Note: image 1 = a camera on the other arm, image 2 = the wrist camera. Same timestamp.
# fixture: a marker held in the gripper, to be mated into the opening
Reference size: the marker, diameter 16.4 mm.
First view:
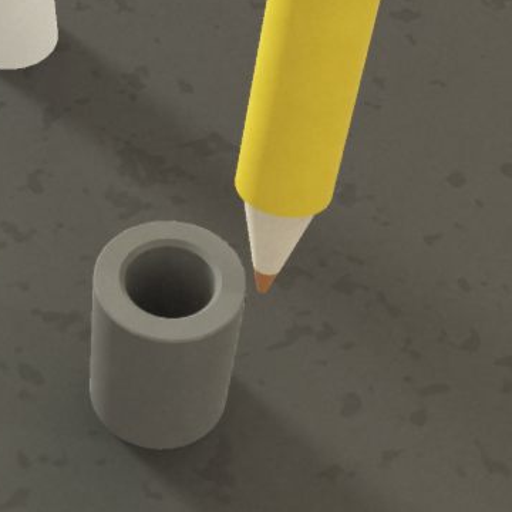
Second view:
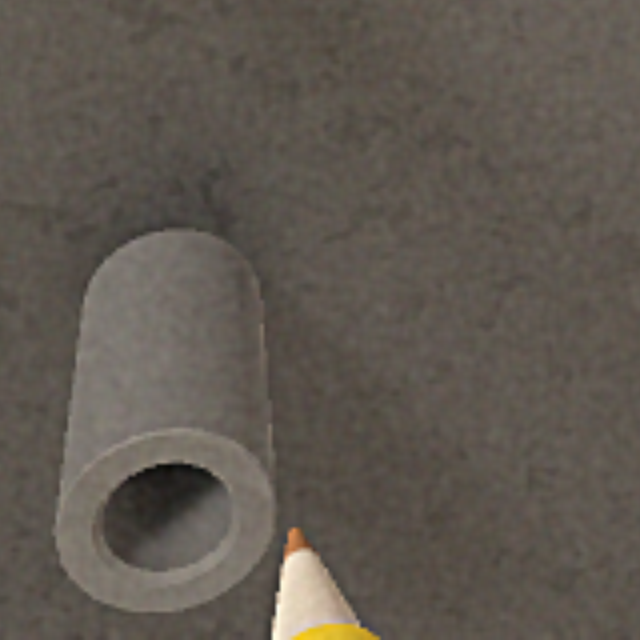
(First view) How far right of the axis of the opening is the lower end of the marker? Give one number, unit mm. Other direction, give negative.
+17

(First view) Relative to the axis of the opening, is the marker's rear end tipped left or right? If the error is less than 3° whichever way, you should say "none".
none

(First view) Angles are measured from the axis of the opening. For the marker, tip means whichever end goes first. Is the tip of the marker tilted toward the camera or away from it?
toward
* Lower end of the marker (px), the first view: (261,290)
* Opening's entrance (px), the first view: (170,278)
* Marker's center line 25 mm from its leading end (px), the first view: (285,179)
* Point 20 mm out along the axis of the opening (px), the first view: (178,205)
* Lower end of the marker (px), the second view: (294,533)
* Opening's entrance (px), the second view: (167,525)
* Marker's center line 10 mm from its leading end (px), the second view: (306,596)
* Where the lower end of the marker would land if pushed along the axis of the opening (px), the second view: (294,531)
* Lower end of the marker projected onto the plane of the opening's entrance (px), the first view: (261,291)

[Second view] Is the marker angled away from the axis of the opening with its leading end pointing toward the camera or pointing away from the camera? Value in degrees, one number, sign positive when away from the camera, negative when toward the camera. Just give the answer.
+10

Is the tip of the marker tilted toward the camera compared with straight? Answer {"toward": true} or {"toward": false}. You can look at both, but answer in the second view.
{"toward": false}
